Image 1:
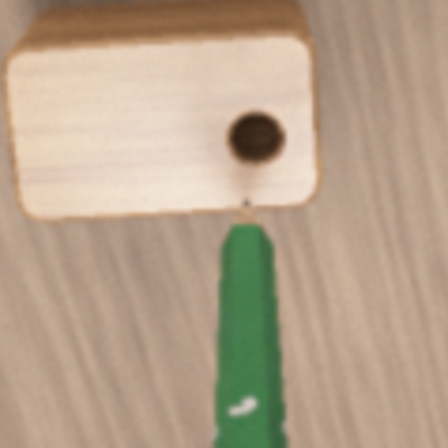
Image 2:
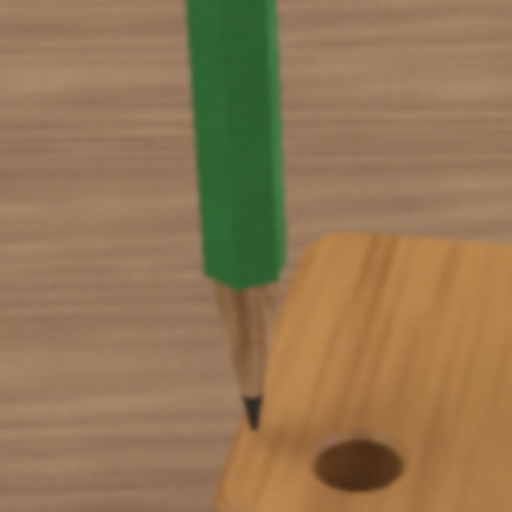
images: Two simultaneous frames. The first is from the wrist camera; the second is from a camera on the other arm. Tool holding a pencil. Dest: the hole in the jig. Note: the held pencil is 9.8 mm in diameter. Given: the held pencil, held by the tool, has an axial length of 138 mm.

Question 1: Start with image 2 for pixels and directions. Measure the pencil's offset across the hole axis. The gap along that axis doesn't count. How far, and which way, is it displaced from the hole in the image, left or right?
12.0 mm left
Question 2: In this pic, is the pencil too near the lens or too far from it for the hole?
Too far
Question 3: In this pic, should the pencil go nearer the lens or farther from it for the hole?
Nearer
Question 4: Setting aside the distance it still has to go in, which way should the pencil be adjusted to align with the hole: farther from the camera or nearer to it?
Nearer
